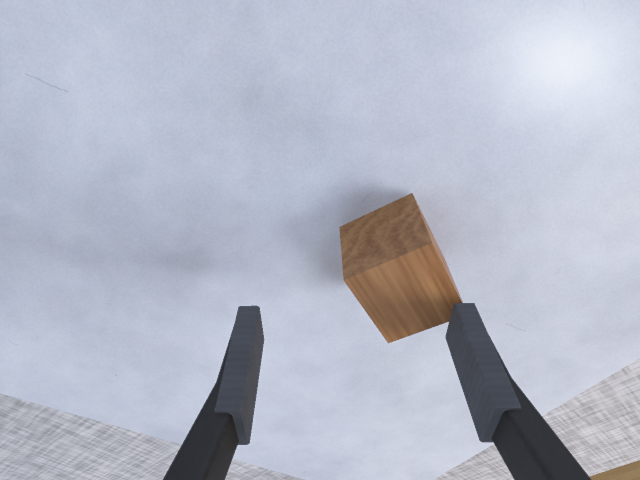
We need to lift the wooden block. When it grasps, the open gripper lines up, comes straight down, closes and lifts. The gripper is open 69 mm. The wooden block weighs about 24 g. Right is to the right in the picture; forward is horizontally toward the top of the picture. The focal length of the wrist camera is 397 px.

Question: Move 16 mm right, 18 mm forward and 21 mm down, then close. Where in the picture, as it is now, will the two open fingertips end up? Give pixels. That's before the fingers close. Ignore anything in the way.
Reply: [304, 251] and [483, 249]

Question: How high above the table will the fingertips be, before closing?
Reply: 14 mm

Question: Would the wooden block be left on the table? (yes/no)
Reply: no

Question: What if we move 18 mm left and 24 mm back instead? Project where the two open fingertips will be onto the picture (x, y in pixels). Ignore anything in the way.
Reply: [222, 364] and [392, 361]

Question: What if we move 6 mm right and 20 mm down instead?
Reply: [281, 287] and [449, 284]
